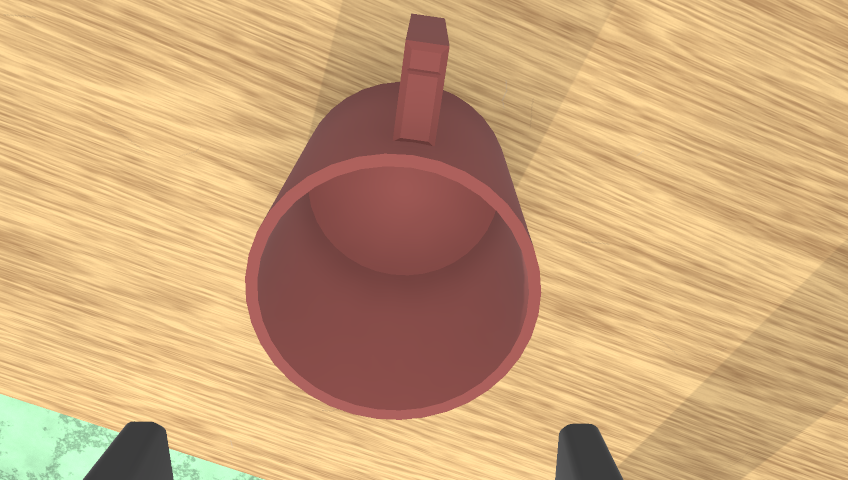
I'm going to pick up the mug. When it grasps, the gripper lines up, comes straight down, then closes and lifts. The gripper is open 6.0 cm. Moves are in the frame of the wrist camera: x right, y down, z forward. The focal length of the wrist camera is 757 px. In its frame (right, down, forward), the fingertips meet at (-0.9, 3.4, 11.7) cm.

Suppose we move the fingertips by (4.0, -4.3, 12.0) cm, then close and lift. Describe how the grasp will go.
It's held firmly, and lifts cleanly.
